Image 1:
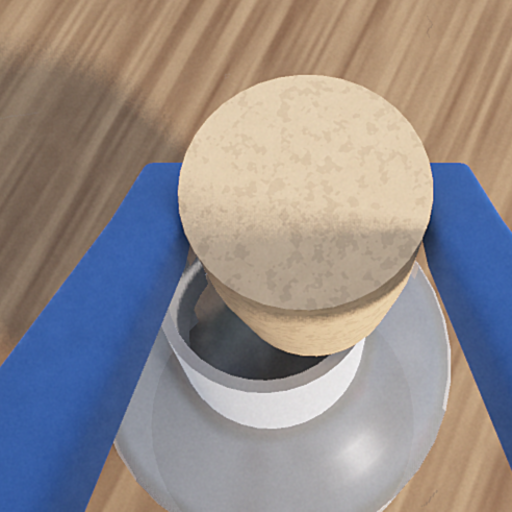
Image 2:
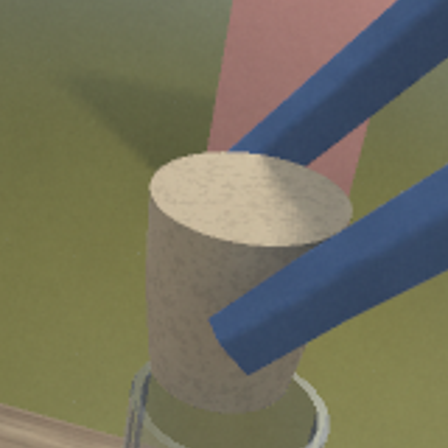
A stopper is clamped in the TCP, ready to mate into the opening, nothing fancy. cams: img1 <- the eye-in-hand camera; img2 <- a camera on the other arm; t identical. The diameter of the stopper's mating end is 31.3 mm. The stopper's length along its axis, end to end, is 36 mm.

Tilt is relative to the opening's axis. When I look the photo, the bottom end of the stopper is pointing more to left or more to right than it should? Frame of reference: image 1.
right
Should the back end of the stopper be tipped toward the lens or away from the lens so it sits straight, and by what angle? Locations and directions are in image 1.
Toward the lens, 2°
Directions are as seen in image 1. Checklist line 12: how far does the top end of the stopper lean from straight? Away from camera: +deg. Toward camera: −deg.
2°
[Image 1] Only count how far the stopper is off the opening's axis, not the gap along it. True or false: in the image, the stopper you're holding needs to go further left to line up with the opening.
True
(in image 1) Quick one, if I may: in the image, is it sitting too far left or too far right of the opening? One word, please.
right
